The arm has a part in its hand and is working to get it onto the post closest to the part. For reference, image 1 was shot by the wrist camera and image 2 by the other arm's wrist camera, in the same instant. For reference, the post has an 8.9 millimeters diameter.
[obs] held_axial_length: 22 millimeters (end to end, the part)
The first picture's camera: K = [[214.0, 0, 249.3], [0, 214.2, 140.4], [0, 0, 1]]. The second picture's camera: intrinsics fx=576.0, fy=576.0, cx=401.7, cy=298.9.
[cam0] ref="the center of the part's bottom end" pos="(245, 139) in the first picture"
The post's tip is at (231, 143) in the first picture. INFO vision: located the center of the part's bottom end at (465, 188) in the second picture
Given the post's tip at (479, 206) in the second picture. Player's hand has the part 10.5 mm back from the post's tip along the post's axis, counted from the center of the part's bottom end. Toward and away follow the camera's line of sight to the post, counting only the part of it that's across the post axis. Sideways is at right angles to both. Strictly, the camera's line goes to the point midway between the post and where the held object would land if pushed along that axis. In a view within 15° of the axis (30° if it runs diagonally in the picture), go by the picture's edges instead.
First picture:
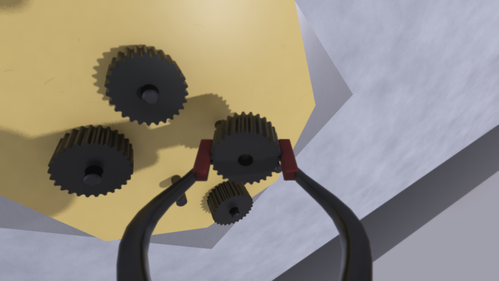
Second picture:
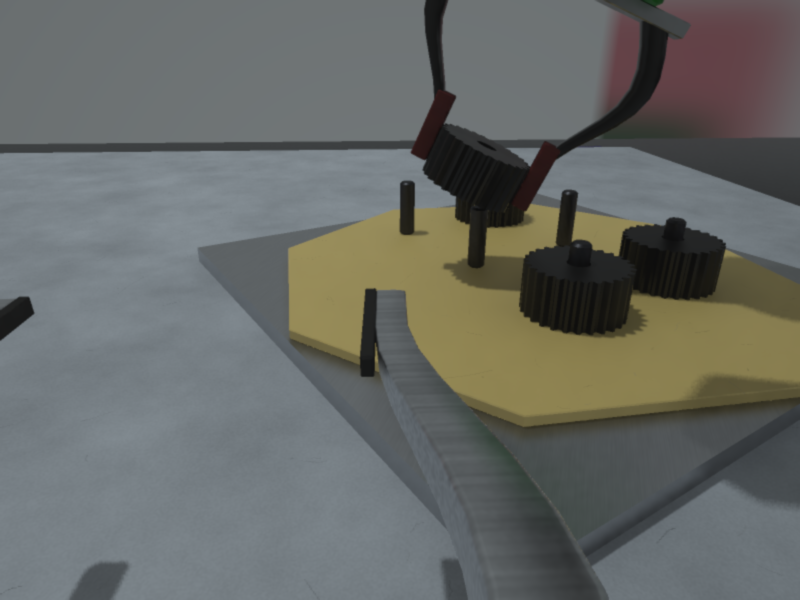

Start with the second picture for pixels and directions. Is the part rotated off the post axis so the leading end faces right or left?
Left
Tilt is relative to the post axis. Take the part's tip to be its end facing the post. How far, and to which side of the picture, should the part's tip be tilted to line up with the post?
24° to the right
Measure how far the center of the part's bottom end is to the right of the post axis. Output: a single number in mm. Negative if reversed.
-8
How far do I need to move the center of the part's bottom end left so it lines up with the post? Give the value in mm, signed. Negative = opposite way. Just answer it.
-8
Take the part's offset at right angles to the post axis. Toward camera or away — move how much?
8 mm away from the camera.
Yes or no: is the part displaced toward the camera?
Yes
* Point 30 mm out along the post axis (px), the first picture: (247, 167)
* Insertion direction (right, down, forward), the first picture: [-0.42, -0.52, 0.74]
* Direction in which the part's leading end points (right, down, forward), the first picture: [-0.02, -0.59, 0.81]
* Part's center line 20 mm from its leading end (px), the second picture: (484, 150)
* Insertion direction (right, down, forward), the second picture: [-0.01, 0.91, 0.41]
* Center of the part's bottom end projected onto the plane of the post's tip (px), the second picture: (463, 209)
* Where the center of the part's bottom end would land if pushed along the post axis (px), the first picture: (239, 132)
